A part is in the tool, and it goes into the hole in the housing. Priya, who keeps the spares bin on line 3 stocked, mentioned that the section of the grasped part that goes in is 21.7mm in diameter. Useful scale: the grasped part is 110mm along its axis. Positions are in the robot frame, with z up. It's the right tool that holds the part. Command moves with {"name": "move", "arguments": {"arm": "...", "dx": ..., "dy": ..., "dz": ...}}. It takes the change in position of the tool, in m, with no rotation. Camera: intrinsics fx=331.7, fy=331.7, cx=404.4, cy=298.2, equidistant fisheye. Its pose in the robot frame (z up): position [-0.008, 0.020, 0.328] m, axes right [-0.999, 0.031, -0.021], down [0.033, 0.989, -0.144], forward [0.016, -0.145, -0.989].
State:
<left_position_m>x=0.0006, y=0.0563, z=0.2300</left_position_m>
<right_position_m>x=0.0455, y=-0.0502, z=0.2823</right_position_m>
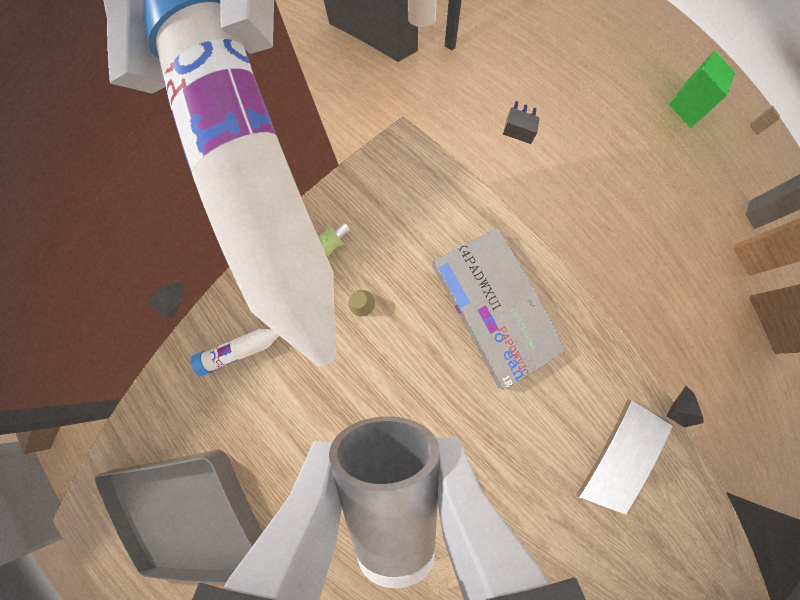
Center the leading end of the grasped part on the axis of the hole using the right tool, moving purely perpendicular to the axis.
{"name": "move", "arguments": {"arm": "right", "dx": -0.0130, "dy": 0.0030, "dz": 0.0062}}
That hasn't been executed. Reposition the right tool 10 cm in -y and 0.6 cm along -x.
{"name": "move", "arguments": {"arm": "right", "dx": -0.0060, "dy": -0.1000, "dz": 0.0000}}
